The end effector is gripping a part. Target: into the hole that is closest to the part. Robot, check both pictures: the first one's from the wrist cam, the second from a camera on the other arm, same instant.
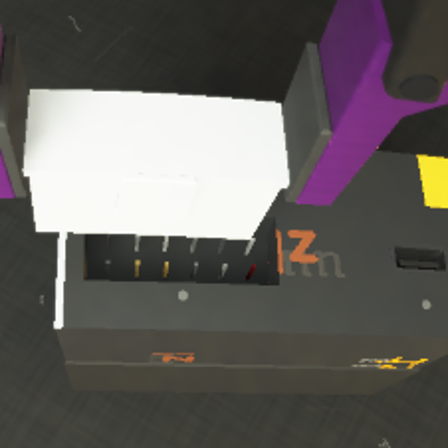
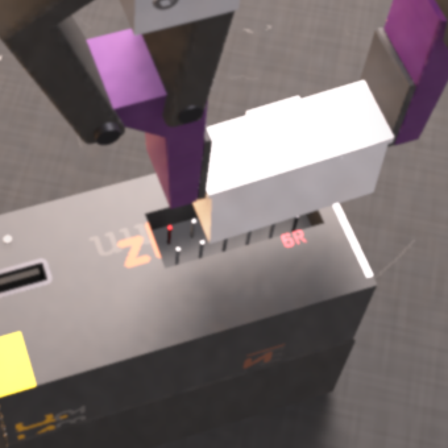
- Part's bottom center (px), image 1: [144, 199]
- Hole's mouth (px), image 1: [182, 247]
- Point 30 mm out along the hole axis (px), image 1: [198, 178]
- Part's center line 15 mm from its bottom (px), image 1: [152, 159]
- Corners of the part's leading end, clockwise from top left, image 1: [40, 162], [244, 171], [249, 240], [36, 232]
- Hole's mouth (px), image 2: [234, 218]
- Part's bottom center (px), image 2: [280, 191]
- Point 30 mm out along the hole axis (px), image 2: [246, 149]
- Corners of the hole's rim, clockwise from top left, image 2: [144, 213], [300, 171], [324, 223], [165, 268]
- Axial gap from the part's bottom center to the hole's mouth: 14.0 mm
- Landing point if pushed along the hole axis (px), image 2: [272, 222]
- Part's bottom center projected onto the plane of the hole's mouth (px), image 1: [141, 229]
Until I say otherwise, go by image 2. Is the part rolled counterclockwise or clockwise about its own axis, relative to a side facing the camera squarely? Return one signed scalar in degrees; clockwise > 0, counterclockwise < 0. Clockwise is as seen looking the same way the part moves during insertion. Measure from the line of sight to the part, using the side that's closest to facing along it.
-29
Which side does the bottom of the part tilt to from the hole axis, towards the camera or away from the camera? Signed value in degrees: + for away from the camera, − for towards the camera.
2
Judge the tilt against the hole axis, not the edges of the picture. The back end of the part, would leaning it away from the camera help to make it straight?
Yes
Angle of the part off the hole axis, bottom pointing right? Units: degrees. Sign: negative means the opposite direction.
2
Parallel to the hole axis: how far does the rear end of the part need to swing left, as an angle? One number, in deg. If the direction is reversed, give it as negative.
-2
